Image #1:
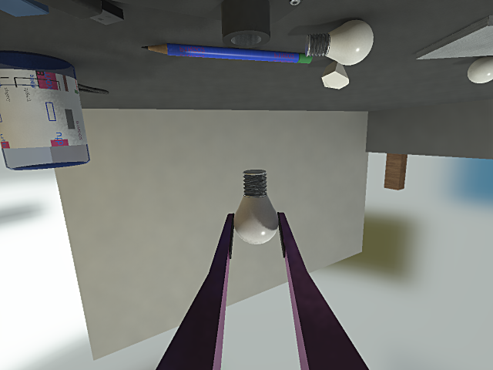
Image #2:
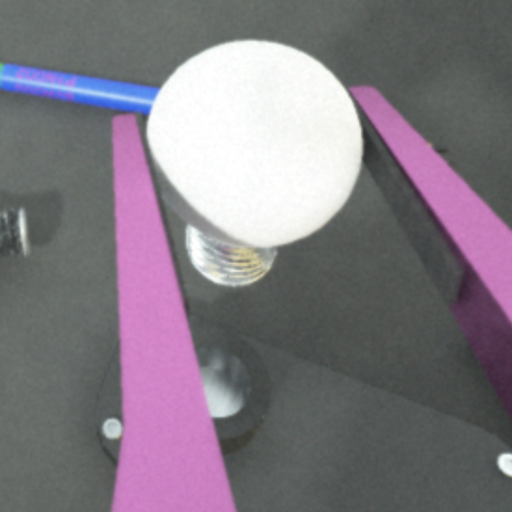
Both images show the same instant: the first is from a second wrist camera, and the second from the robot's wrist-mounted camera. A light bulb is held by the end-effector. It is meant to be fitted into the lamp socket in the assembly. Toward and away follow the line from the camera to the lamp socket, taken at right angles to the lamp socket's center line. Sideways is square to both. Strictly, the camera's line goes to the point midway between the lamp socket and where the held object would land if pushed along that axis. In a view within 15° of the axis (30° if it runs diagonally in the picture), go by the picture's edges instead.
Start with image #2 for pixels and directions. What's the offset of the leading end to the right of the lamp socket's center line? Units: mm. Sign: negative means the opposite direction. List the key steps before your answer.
Leading end at (229, 247), lamp socket at (214, 381)
Gap along the axis ≈ 58.5 mm
Pushed straight in, it lands at (203, 381)
Its miss has a component of 10.1 px to the left
Scale that way ≈ 5.45 px/mm
Offset = 10.1 / 5.45 = 1.9 mm
Final answer: -1.9
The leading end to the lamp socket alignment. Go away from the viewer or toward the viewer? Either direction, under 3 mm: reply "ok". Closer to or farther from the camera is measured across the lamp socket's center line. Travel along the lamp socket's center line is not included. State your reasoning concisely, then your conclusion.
Image #2: leading end at (229, 247), lamp socket at (214, 381)
Image #1: leading end at (254, 171), lamp socket at (246, 40)
Let g be the gap along the axis, d the offset away from image #2's camera, and s the offset to the right in image #2
s ≈ -1.8 mm
In image #2 it looks 17.5 mm out along the axis: 0.31 g + 0.95 d + 0.02 s = 17.5
In image #1 it looks 55.5 mm out along the axis: 0.95 g + 0.29 d - 0.12 s = 55.5
Solving: g = 58.4 mm, d = -0.6 mm
Final answer: ok
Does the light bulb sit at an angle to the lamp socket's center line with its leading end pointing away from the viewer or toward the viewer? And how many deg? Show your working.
If it were straight, the light bulb would be seen about 27° from end-on
It's seen about 27° from end-on
Its back end leans 27 - 27 = 0°
Final answer: 0°
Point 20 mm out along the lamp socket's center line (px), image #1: (247, 88)
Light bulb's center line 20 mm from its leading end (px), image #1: (255, 210)
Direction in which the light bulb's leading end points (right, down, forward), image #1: [-0.03, -0.98, -0.22]
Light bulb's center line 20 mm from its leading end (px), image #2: (244, 171)
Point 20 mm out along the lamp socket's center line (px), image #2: (222, 344)
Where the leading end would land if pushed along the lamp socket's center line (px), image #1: (250, 39)
